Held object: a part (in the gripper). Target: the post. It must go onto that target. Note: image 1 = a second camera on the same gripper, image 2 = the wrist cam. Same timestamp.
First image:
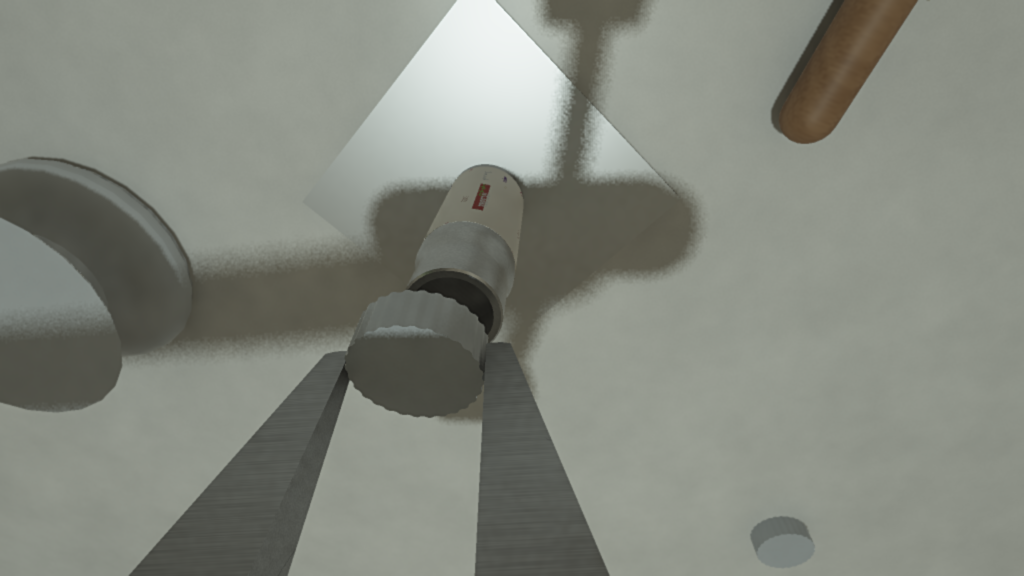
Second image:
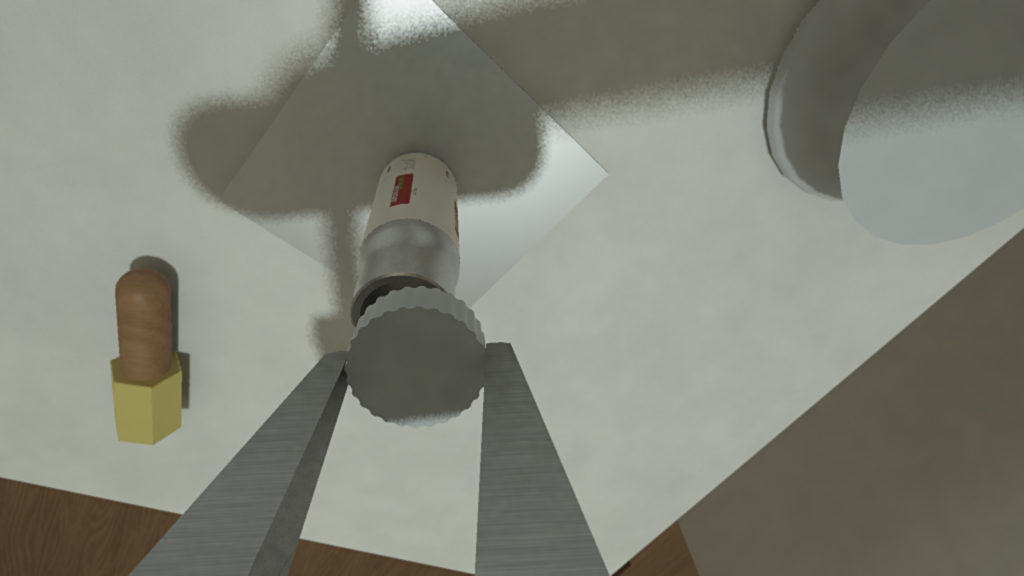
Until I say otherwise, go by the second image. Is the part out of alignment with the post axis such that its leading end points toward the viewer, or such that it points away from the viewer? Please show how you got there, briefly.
If it were straight, the part would be seen about 40° from end-on
It's seen about 29° from end-on
Its tail end leans 40 - 29 = 11° toward the viewer, so its leading end points away from the viewer
So: away
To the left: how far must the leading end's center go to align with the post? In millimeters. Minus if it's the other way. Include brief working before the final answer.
Leading end at (420,345), post at (403,317)
Gap along the axis ≈ 13.8 mm
Pushed straight on, it lands at (422,316)
Its miss has a component of 18.4 px to the right
Scale that way ≈ 3.31 px/mm
Offset = 18.4 / 3.31 = 5.6 mm
So: 5.6
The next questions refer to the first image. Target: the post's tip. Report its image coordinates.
(451,314)
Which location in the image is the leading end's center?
(423,339)
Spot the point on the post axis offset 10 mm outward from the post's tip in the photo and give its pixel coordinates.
(445,333)
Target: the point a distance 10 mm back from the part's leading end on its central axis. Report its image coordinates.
(416,366)
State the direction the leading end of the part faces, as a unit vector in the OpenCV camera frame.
[0.06, -0.64, 0.76]
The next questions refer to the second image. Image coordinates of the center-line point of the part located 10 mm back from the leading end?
(417,363)
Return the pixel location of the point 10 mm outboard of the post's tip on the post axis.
(401,338)
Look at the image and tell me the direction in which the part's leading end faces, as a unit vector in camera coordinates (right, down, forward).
[-0.10, -0.39, 0.92]
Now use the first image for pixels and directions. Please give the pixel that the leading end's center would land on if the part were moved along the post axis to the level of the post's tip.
(433,313)
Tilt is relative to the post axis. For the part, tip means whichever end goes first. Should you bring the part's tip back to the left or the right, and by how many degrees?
The right, 4°
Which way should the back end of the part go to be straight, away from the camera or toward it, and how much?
Toward the camera, 10 degrees.
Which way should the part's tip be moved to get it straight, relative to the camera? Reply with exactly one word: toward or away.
away
